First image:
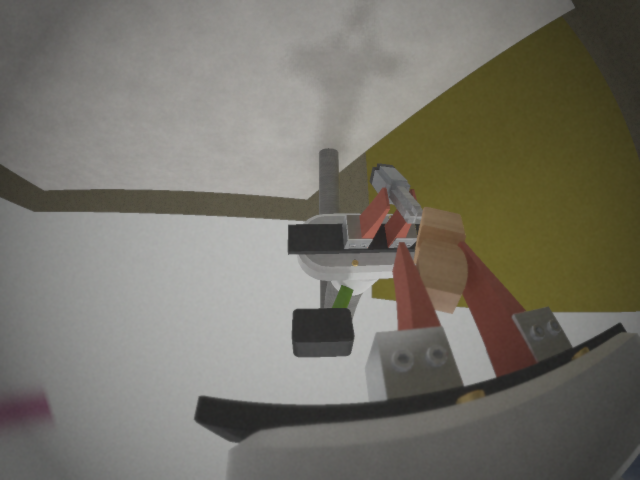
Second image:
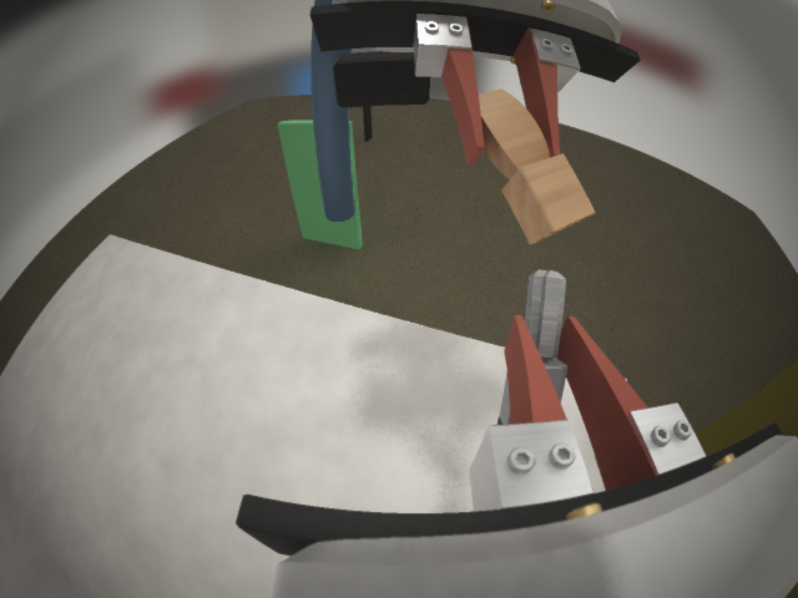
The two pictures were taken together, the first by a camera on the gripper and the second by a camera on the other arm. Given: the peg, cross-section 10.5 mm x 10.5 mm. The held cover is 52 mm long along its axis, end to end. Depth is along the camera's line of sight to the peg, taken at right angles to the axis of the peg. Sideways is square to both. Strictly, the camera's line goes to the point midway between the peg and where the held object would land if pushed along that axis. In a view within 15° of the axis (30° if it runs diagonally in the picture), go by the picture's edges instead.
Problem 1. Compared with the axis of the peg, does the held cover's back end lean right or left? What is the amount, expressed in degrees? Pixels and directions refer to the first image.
left, 16°
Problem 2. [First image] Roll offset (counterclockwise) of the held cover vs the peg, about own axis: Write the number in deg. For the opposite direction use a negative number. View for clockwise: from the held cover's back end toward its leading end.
6
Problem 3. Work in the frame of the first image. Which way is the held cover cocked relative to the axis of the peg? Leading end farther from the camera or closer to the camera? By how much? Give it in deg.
farther, 26°
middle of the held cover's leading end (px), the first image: (438, 227)
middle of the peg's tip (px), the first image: (415, 216)
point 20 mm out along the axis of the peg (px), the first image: (433, 240)
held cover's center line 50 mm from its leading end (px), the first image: (438, 297)
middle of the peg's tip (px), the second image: (548, 270)
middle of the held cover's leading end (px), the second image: (562, 229)
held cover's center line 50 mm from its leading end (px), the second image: (486, 102)
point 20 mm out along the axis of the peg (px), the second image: (550, 206)
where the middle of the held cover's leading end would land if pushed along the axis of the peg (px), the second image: (559, 273)
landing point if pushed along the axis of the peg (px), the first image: (426, 212)
